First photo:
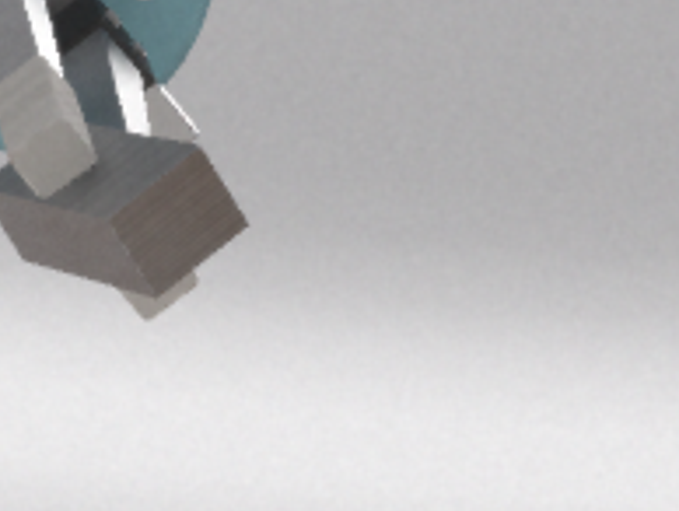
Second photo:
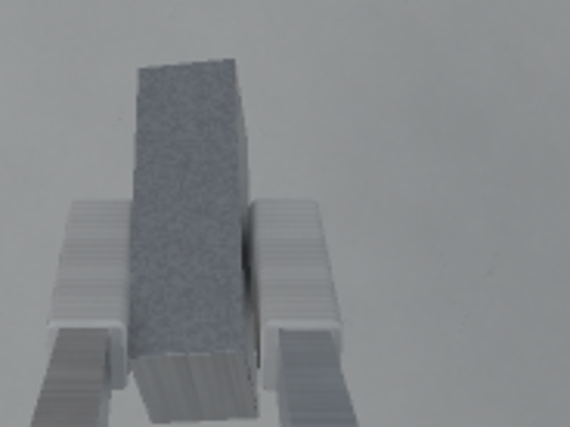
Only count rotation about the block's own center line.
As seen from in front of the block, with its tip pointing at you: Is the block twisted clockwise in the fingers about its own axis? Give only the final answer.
yes
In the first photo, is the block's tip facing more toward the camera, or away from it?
toward
